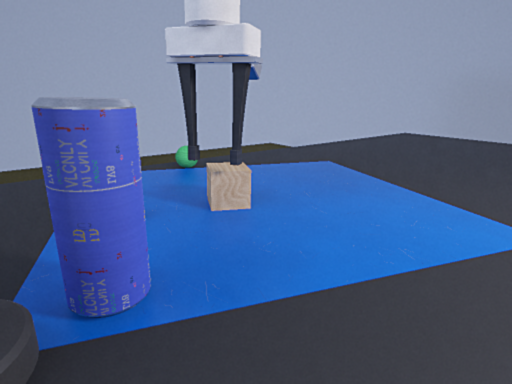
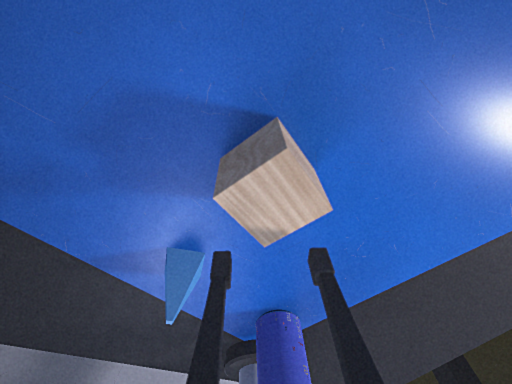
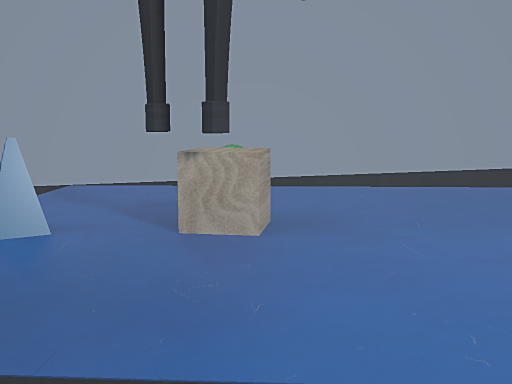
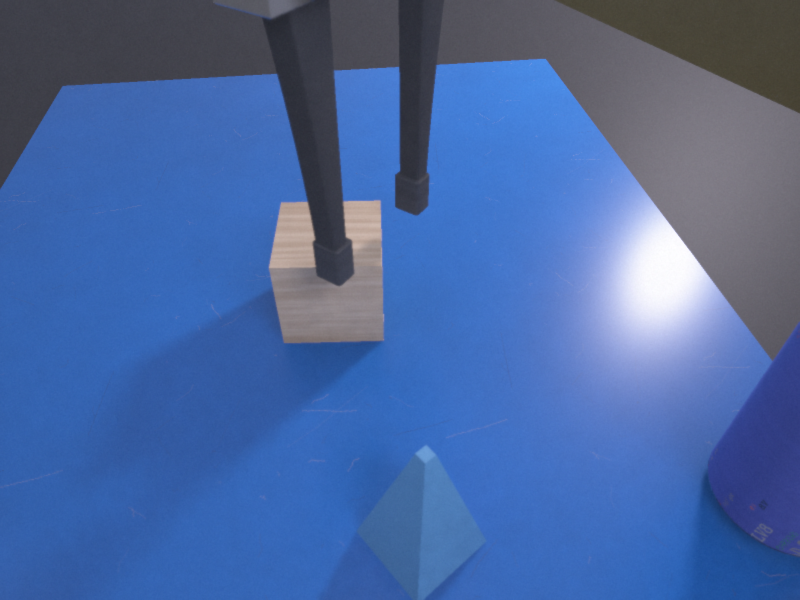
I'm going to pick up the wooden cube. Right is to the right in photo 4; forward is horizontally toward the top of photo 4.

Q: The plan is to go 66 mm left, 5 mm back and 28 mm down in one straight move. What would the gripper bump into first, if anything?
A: The wooden cube
